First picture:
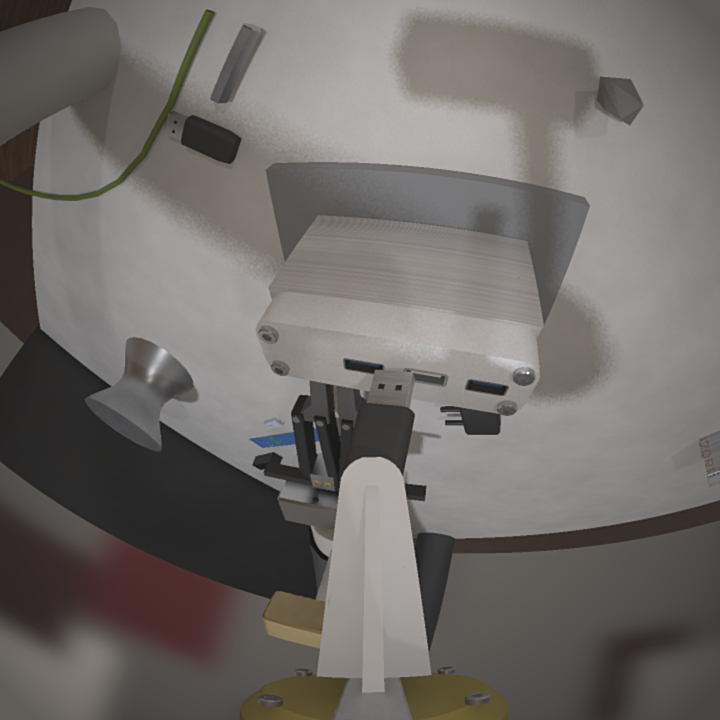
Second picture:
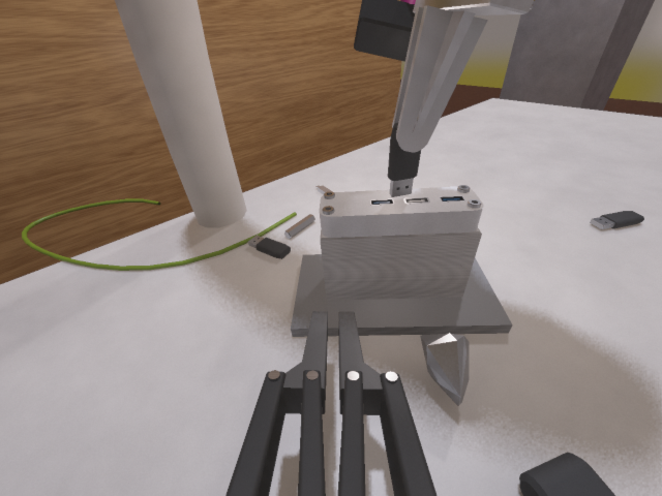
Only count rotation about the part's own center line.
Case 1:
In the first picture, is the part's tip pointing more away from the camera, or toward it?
away

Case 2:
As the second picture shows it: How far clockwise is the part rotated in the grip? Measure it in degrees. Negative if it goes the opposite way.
-12

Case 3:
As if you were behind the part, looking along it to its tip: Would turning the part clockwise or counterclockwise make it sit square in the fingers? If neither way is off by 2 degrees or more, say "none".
clockwise

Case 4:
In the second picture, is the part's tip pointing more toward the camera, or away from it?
away
